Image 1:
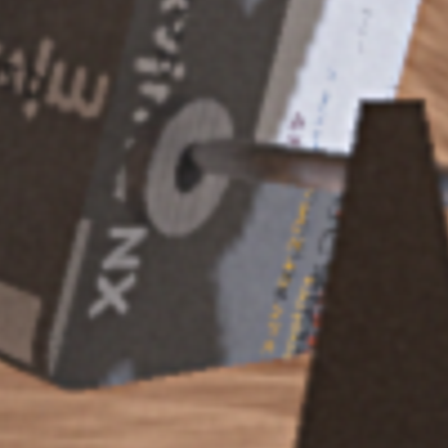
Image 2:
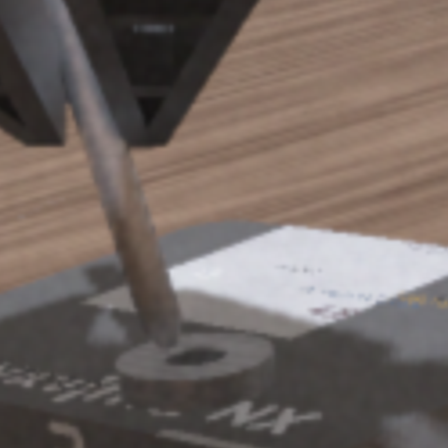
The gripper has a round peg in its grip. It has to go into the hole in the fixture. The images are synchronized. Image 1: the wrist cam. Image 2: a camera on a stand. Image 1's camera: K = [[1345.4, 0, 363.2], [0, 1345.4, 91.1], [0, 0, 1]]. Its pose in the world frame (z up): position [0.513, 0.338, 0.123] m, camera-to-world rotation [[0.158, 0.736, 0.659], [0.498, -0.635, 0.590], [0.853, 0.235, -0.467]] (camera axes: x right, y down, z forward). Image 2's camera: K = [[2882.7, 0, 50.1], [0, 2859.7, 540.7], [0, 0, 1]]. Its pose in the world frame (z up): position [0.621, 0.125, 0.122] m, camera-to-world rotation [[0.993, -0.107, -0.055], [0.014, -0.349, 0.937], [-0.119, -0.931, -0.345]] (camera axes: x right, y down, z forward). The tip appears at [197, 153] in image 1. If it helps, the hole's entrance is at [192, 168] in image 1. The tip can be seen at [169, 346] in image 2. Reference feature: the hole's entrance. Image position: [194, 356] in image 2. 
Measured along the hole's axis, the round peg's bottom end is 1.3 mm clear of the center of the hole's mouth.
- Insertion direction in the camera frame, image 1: [-0.85, -0.24, 0.47]
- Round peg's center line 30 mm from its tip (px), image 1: [414, 181]
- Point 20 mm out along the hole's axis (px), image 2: [174, 172]
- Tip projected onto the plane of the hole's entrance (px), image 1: [188, 150]

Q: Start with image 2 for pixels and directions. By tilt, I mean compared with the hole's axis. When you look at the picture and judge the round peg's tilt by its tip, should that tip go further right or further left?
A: The tip should go further left.
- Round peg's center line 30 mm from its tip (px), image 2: [83, 76]
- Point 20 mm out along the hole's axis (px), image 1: [334, 215]

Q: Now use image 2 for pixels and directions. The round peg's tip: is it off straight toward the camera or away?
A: Toward, by 2.0°.

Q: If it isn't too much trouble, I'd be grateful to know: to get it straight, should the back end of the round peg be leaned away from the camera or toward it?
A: Toward
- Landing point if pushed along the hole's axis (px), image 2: [170, 357]
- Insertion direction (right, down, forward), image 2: [0.12, 0.93, 0.34]

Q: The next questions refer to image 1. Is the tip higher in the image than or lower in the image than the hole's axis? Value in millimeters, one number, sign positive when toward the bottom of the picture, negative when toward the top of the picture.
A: -1.8

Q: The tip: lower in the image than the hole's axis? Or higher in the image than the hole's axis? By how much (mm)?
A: Higher, 1.8 mm
